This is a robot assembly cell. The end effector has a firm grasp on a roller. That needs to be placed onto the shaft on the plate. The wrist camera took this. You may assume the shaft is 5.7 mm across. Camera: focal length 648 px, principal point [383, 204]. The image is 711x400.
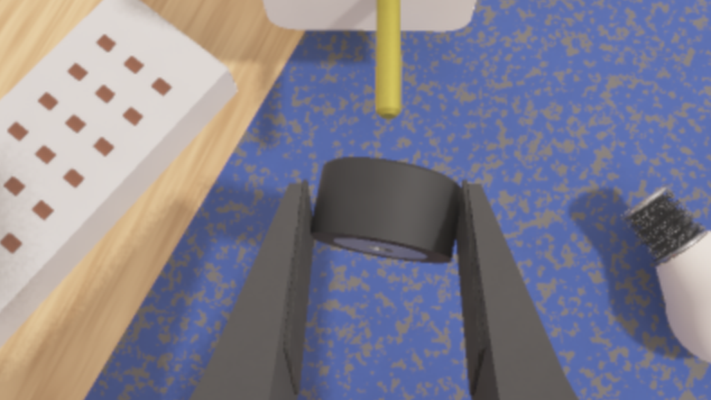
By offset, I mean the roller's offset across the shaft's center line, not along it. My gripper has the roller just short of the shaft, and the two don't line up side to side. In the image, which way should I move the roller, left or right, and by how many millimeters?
Left, 1.1 mm

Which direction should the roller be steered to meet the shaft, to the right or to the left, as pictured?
It should be steered to the left.

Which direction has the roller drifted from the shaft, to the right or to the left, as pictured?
It has drifted to the right.

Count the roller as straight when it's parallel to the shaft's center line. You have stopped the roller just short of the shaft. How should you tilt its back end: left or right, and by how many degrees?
Right, 10°

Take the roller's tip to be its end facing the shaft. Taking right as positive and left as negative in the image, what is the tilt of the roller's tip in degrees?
10°

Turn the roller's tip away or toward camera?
away

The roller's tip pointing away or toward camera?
toward
